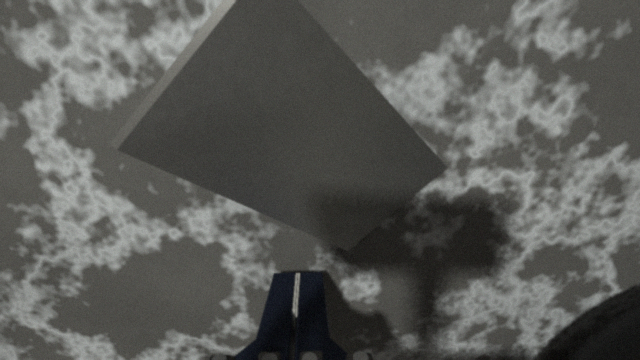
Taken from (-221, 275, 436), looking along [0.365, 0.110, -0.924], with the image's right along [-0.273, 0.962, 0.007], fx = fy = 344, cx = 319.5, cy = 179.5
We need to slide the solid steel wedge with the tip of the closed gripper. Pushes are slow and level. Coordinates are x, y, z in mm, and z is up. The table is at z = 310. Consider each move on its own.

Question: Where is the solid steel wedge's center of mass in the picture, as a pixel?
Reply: (291, 123)

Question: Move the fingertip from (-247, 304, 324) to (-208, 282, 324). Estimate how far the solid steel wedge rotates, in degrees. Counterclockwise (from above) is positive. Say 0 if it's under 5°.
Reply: 0

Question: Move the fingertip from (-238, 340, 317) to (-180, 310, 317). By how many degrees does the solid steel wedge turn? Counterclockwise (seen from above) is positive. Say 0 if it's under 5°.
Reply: -31

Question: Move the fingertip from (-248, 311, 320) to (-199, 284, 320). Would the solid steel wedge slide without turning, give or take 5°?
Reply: No

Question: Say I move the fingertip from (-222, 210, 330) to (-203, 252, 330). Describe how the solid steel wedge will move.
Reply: It slides along with almost no turn.
